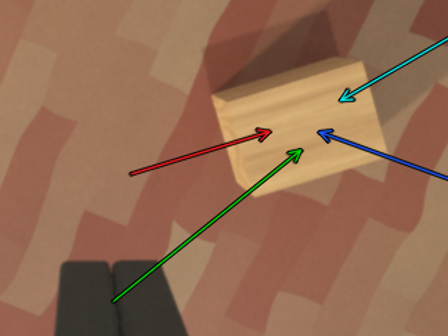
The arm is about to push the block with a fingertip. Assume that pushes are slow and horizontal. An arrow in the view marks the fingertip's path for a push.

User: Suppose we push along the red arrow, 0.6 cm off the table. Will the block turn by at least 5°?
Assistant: No
